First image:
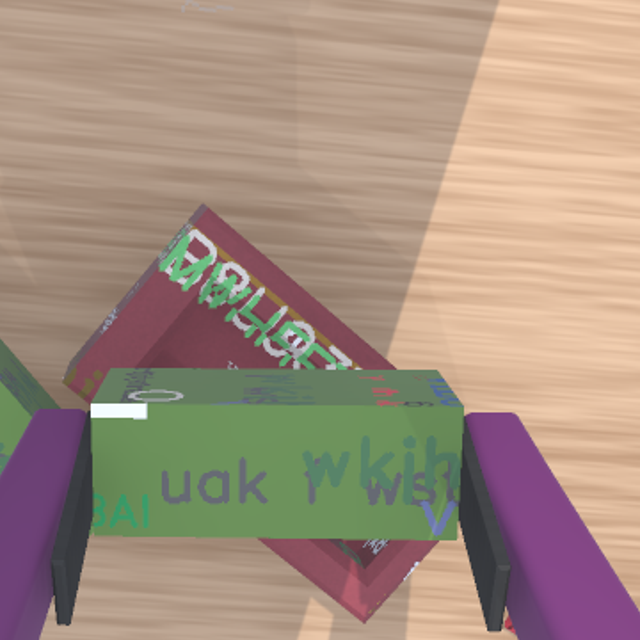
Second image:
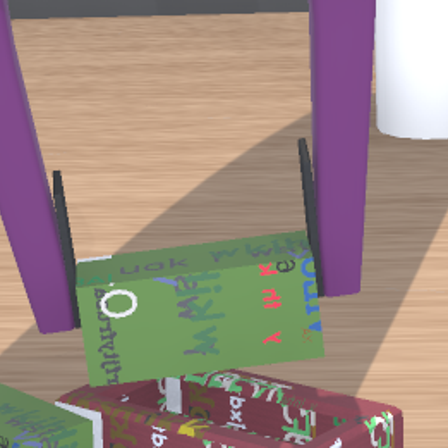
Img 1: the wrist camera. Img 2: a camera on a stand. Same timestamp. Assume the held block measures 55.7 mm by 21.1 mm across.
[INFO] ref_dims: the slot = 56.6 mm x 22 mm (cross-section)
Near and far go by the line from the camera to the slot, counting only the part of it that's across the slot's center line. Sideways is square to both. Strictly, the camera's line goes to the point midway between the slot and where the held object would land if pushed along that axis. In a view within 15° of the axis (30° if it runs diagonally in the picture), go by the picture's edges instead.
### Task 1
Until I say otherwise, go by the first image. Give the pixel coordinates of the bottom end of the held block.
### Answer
[272, 428]

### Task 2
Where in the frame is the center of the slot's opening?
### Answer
[292, 436]

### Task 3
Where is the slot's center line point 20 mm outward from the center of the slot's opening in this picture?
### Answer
[307, 465]

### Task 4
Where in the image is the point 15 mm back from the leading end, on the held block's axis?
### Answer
[274, 454]

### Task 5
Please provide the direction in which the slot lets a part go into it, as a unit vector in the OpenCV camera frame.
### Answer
[-0.06, -0.19, 0.98]

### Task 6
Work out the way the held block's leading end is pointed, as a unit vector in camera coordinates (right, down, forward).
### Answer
[0.03, -0.22, 0.97]

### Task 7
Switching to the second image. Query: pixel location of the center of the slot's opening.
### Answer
[227, 403]

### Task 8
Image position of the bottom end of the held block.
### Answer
[205, 356]

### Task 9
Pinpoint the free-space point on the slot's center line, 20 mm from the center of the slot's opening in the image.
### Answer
[225, 322]

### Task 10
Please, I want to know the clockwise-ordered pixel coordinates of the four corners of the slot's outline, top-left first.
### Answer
[107, 393], [164, 368], [352, 412], [297, 441]

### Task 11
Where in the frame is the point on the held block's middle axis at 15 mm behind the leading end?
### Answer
[197, 296]

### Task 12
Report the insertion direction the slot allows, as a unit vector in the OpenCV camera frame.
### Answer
[0.04, 0.98, 0.18]

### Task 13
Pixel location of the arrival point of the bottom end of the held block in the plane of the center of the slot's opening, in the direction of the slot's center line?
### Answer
[206, 398]

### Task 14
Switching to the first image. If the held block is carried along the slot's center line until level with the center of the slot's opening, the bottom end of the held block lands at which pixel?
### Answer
[266, 414]

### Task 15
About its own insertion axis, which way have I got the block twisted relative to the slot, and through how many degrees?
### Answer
Counterclockwise, through 40 degrees.

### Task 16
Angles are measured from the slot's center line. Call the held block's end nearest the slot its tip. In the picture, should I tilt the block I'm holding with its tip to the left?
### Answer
Yes

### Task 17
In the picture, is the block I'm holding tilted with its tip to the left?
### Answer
No

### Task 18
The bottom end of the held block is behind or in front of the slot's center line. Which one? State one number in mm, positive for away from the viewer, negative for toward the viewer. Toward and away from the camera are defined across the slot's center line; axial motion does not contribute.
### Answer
-5.8

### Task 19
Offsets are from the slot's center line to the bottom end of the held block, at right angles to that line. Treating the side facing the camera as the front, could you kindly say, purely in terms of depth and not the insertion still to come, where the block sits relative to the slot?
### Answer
In front of it

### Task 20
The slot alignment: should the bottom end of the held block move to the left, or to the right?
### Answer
right

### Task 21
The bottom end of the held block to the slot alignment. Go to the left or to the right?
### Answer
right

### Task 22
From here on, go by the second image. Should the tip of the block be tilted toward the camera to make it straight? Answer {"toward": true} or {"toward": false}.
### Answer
{"toward": true}
